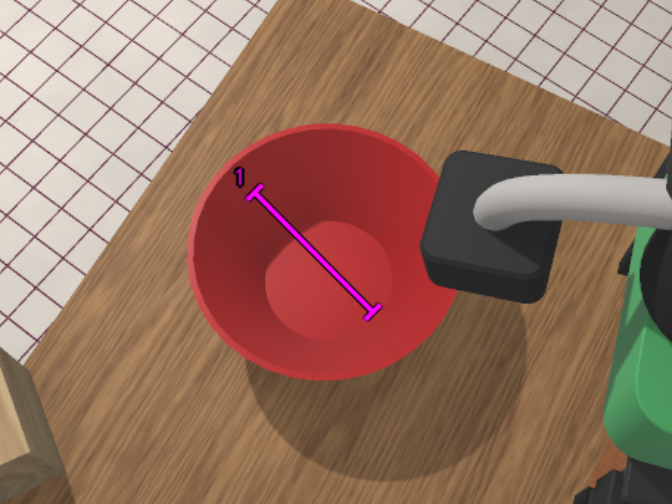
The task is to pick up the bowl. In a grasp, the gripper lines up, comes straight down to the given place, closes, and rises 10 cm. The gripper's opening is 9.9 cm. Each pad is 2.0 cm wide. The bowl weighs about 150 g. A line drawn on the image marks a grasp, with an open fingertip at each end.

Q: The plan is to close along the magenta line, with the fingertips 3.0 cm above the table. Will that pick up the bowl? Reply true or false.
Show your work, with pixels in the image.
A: Open fingertips: (254, 192) and (372, 312)
Way in: a finger hits the bowl at (226, 173).
Answer: false
